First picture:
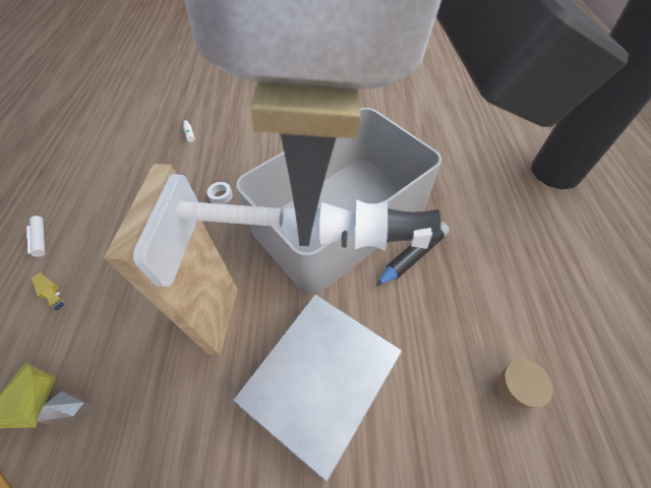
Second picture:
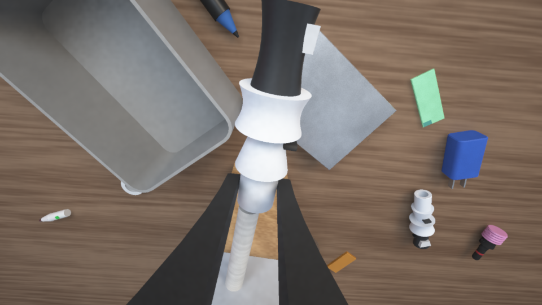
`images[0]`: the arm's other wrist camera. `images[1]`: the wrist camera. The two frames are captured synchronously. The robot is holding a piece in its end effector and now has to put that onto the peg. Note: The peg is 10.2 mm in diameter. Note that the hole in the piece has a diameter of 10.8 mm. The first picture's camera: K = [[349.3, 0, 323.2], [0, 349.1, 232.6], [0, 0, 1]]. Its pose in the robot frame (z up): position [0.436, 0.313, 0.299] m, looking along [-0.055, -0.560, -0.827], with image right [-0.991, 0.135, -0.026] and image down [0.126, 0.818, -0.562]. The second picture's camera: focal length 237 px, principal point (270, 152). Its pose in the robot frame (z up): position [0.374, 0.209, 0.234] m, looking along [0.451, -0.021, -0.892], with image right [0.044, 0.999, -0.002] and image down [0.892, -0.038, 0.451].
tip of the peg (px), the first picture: (281, 217)
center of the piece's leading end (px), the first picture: (286, 222)
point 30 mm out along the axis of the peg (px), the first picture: (335, 221)
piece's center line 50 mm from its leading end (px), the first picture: (378, 225)
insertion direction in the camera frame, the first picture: [-0.99, -0.08, 0.08]
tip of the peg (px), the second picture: (249, 206)
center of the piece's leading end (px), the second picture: (255, 200)
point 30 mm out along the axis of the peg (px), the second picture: (261, 151)
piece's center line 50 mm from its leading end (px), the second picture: (273, 98)
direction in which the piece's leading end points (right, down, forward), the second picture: [-0.17, 0.86, 0.48]
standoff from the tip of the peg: 2.9 mm
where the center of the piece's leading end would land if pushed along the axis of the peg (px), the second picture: (254, 205)
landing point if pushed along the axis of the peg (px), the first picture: (280, 222)

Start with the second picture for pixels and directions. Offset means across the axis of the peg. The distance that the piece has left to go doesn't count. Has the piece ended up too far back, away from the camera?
Yes

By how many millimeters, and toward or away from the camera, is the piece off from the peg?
1.5 mm away from the camera.

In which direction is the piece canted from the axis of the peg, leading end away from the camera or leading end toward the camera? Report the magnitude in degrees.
away, 2°

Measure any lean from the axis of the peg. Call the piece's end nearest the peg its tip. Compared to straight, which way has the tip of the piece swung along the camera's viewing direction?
Away from the camera

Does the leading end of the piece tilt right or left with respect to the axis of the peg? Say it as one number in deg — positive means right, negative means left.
+1

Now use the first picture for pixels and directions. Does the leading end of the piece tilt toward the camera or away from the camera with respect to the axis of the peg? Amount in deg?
away, 1°
